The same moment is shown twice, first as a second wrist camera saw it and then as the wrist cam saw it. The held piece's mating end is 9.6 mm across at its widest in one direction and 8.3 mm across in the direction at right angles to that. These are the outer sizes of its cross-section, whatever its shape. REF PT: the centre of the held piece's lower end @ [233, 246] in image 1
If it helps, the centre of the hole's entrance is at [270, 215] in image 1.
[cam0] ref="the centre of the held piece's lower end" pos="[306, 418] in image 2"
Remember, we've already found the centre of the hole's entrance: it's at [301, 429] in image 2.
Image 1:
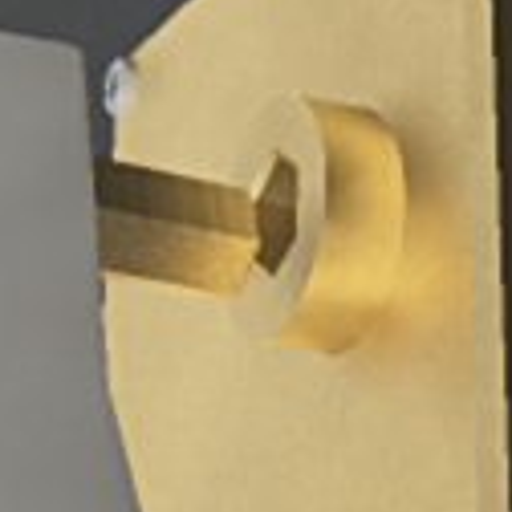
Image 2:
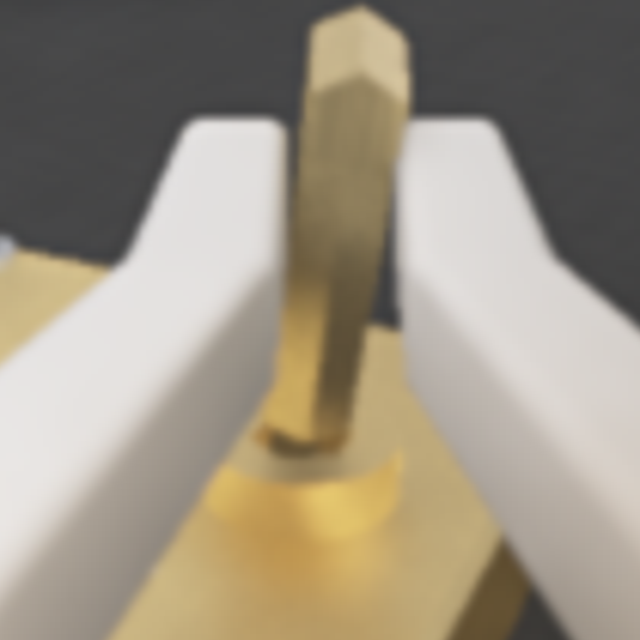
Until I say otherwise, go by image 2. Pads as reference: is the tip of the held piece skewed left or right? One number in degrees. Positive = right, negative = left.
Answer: -8
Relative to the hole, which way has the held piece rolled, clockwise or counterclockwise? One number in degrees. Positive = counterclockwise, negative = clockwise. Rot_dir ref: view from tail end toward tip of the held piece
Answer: 21
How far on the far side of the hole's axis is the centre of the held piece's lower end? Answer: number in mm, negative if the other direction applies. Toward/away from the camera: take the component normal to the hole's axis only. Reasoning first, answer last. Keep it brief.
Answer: Image 2: tip at [306, 418], hole at [301, 429]
Image 1: tip at [233, 246], hole at [270, 215]
Let g be the gap along the axis, d the offset away from image 2's camera, and s the offset to the right in image 2
s ≈ 0.4 mm
In image 2 it looks 1.1 mm out along the axis: 0.85 g + 0.53 d = 1.1
In image 1 it looks 2.9 mm across the axis (down is positive): -0.77 d - 0.64 s = 2.9
Solving: g = 3.8 mm, d = -4.1 mm
Answer: -4.1
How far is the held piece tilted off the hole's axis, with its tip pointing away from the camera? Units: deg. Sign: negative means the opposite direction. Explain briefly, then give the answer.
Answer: Tip at [306, 418]
30 mm back along its center line: [350, 135]
If it were straight, that would be at [315, 127]
The difference has a component of 4.6 px closer to the camera
At about 4.13 px/mm, that's 4.6 / 4.13 = 1.1 mm
Its tail end leans asin(1.1 / 30) = 2° that way, so its tip points farther from the camera
Answer: 2
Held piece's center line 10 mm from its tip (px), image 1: [119, 221]
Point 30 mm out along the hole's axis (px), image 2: [310, 150]
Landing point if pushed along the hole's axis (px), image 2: [305, 451]
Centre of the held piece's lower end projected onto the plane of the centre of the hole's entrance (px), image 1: [279, 254]
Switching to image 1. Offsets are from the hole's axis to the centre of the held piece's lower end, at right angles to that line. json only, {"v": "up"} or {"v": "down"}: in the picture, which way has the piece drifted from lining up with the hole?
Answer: {"v": "down"}
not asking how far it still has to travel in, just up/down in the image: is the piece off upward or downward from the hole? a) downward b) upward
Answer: a
